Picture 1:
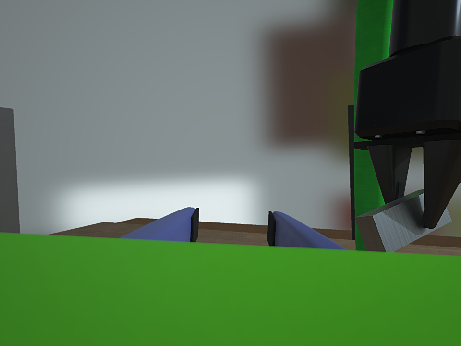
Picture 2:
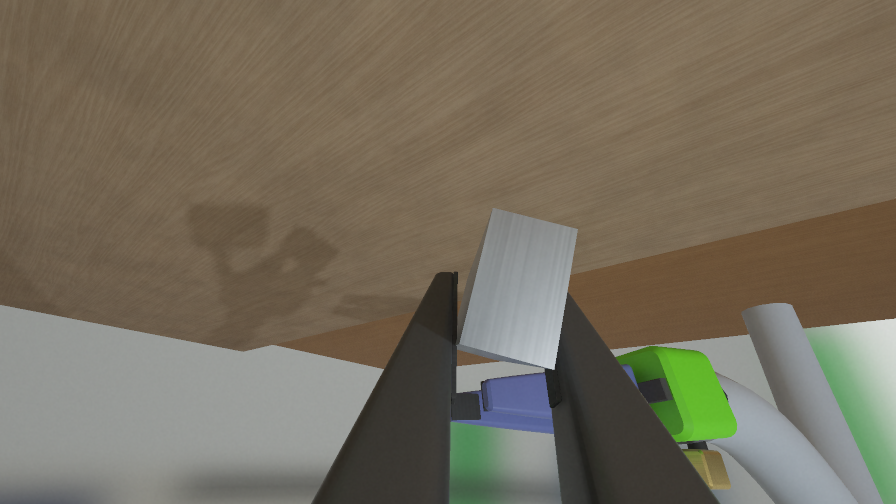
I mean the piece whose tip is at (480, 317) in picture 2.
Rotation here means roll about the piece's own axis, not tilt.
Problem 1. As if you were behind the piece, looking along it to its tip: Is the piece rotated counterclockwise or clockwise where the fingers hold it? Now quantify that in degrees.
Clockwise, 12.7°

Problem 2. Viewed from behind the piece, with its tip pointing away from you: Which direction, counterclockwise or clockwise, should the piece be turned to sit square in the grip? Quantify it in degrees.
Counterclockwise, 12.7°

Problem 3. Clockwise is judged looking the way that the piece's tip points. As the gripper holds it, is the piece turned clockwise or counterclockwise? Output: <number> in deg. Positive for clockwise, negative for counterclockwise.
12.7
